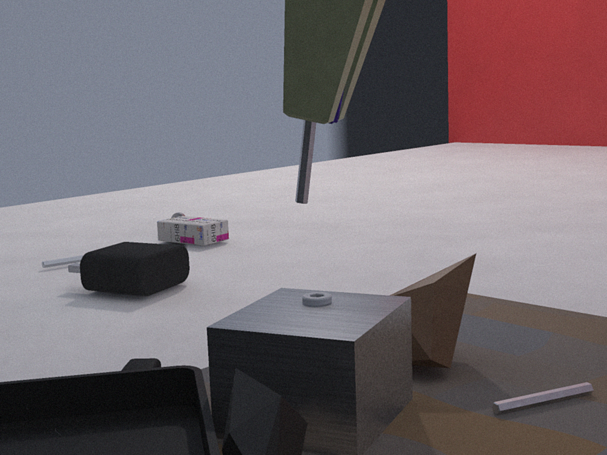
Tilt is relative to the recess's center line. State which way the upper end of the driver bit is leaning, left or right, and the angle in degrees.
Right, 8 degrees
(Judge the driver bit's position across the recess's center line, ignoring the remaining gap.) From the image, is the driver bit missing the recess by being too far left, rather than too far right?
Yes
